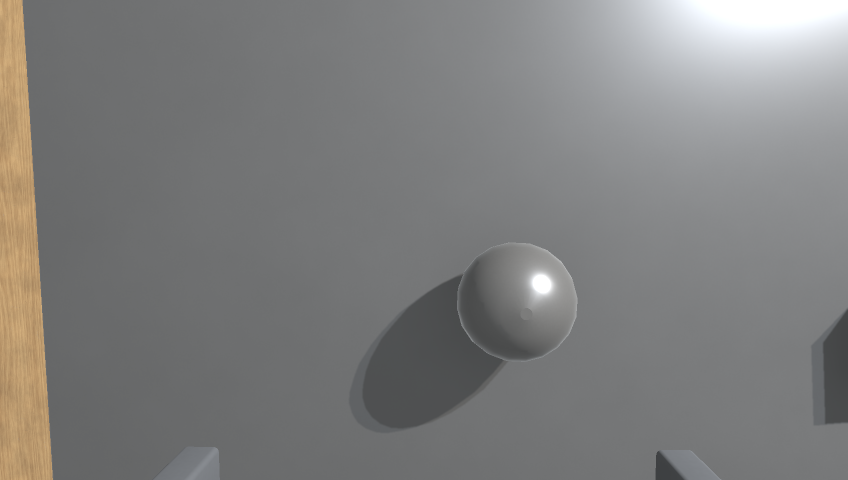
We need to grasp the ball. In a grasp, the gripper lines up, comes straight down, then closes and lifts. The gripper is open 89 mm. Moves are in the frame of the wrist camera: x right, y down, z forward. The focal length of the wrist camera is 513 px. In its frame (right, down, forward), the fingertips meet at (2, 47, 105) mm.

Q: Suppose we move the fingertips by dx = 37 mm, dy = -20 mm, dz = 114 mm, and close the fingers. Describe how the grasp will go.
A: It's held firmly, and lifts cleanly.
